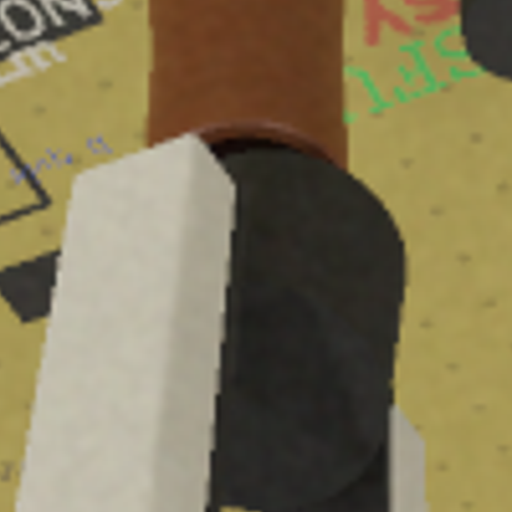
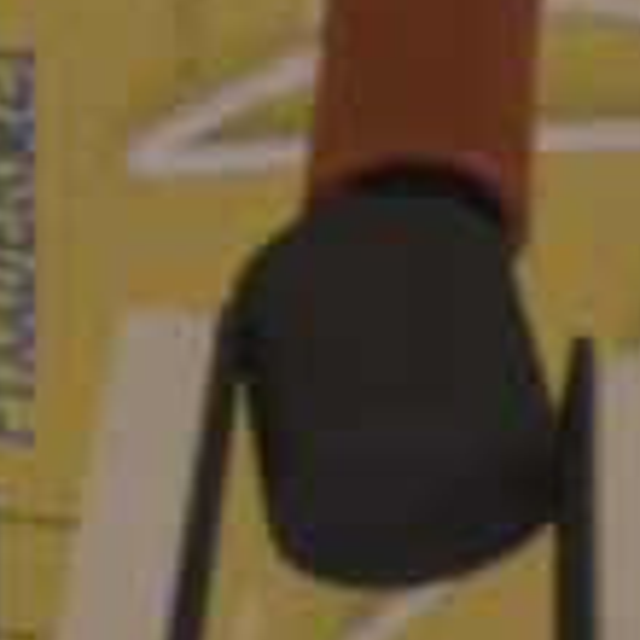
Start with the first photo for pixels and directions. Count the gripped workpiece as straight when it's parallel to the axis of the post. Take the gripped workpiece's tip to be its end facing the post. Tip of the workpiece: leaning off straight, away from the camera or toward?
Away

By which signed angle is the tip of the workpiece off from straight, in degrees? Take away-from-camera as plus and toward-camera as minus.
+12°

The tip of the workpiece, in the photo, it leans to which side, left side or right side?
right

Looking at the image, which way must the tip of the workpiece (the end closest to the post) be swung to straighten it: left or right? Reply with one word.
left

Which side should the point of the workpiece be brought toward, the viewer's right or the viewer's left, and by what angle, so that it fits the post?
The viewer's left, 8°

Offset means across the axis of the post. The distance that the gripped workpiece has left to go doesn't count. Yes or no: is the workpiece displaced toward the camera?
No

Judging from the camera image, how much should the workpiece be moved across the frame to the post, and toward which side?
2.3 mm toward the left
